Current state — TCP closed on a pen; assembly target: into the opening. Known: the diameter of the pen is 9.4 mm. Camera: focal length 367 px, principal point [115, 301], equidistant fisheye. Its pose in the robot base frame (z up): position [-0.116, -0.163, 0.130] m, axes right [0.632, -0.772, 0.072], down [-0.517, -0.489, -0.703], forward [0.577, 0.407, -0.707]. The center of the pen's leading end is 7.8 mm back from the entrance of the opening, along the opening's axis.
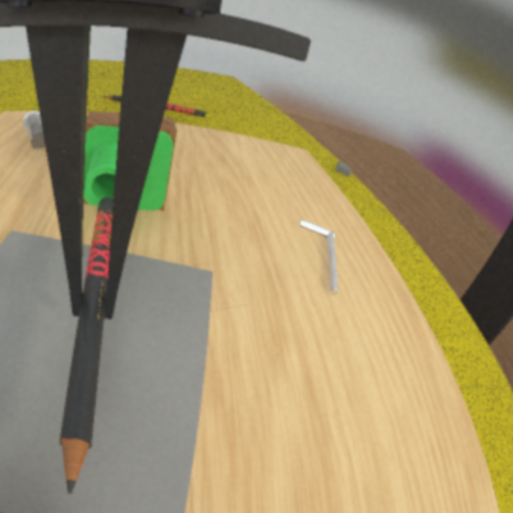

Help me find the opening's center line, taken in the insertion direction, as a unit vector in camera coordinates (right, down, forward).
[0.05, -0.71, 0.71]

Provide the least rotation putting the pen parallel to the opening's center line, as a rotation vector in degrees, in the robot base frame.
[0, 0, 0]

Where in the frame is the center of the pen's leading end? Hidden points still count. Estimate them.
[107, 203]

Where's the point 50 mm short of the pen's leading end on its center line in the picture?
[98, 262]

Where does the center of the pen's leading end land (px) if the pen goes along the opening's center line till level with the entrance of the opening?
[108, 197]

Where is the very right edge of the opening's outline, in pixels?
[123, 189]

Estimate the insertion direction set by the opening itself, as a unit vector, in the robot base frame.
[0.80, 0.59, 0.00]

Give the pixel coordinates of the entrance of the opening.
[107, 187]

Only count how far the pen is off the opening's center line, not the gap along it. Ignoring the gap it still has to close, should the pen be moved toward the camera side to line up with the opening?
Yes

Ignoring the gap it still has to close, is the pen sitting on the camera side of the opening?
No

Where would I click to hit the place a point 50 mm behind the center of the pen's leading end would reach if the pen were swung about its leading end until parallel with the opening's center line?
[99, 262]

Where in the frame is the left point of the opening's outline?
[91, 185]
